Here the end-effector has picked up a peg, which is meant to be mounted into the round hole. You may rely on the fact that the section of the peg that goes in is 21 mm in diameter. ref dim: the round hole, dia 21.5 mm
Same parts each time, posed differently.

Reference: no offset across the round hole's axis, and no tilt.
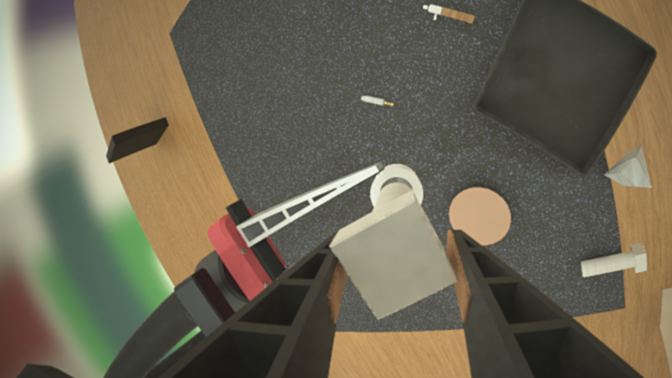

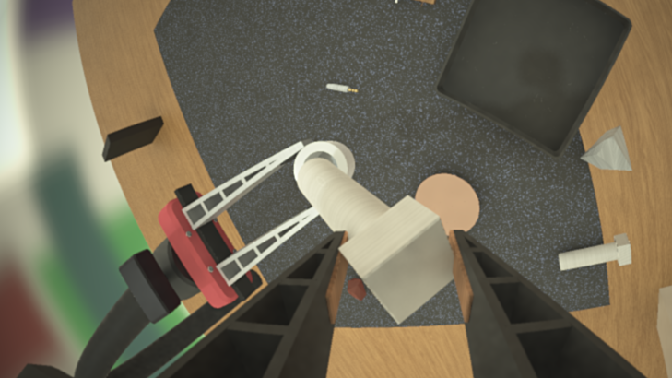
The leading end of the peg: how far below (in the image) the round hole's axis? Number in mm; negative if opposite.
2.1
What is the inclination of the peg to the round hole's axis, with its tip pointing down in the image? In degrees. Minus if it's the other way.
-13
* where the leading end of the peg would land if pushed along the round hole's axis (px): (327, 172)
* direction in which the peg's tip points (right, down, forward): [-0.50, -0.42, 0.76]
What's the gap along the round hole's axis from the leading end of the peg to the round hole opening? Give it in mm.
Hard to tell when looking along the axis: roughly 17 to 37 mm. A side view would settle it.

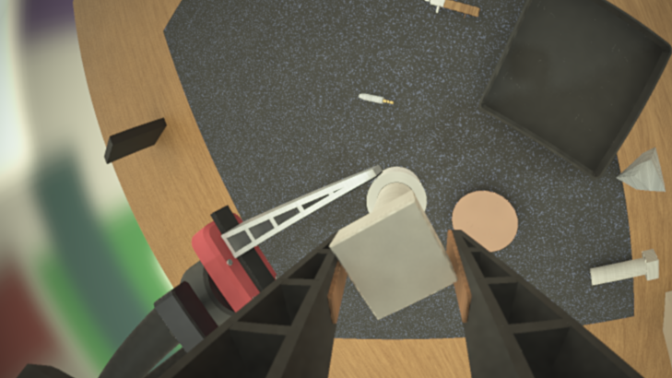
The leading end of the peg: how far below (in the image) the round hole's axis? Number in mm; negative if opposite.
0.0
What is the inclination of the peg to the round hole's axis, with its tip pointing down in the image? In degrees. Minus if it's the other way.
0
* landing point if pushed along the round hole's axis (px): (396, 201)
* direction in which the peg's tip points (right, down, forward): [0.03, -0.25, 0.97]
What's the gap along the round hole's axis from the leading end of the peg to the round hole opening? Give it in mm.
Hard to tell when looking along the axis: roughly 0 to 11 mm. A side view would settle it.

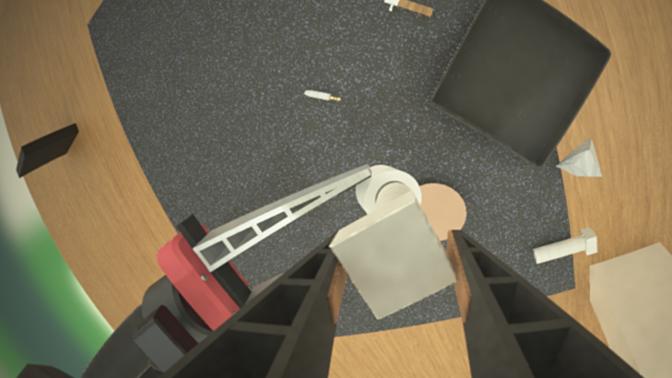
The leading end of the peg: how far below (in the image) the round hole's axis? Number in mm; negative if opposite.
0.1
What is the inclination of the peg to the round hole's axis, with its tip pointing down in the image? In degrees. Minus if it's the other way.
1
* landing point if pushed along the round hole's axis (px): (394, 199)
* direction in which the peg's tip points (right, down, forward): [0.03, -0.25, 0.97]
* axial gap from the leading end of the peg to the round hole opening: 5.0 mm

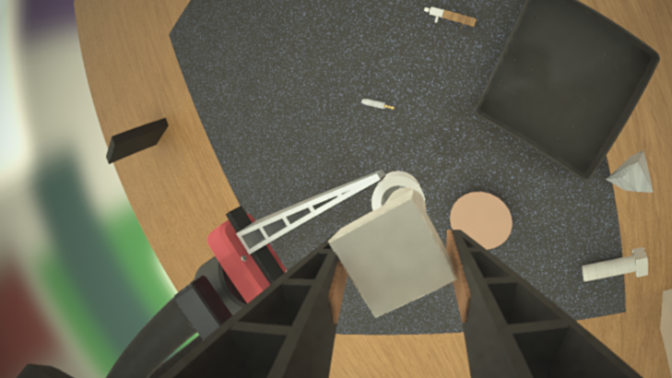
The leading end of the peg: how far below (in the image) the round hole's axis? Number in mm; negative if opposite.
-2.2
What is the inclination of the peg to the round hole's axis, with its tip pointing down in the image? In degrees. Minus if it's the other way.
2
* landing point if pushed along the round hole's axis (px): (405, 199)
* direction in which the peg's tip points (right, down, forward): [0.10, -0.21, 0.97]
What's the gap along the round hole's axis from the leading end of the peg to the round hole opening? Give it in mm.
Hard to tell when looking along the axis: roughly 13 to 34 mm. A side view would settle it.

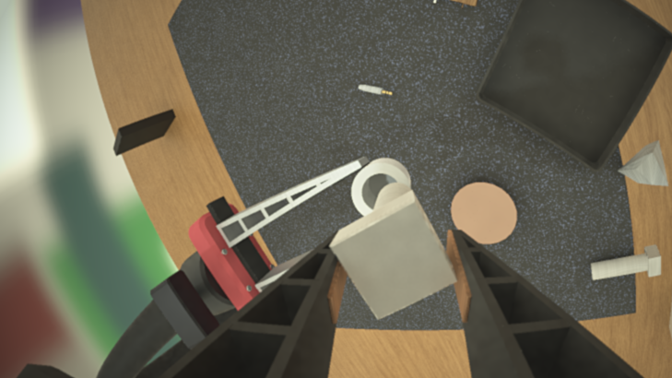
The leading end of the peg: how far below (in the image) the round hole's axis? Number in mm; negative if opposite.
4.6
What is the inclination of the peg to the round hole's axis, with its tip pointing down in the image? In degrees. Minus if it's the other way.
2
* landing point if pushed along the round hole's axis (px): (396, 201)
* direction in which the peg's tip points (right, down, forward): [0.03, -0.25, 0.97]
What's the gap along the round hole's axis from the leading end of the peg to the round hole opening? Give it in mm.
Hard to tell when looking along the axis: roughly 0 to 12 mm. A side view would settle it.

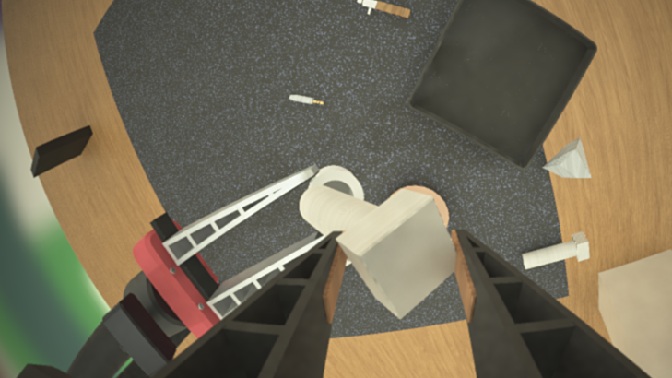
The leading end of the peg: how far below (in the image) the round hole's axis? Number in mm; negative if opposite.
0.5
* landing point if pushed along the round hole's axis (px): (318, 200)
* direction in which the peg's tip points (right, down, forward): [-0.50, -0.22, 0.84]
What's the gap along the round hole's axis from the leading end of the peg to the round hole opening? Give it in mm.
Hard to tell when looking along the axis: roughly 5 to 24 mm. A side view would settle it.

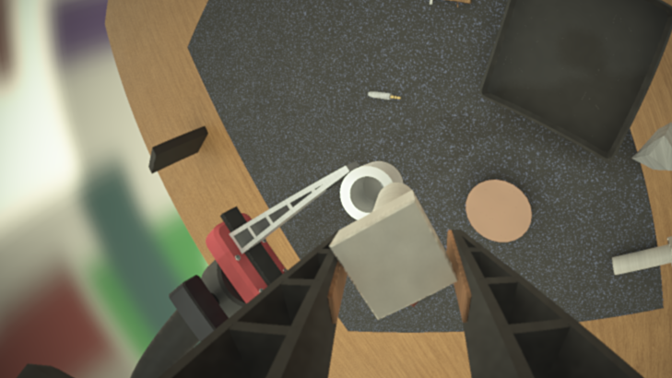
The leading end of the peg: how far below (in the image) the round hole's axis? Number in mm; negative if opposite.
2.1
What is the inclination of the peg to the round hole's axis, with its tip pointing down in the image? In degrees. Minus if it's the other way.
1
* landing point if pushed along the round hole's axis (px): (398, 199)
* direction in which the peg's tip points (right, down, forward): [0.03, -0.25, 0.97]
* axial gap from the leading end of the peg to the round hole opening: 5.7 mm
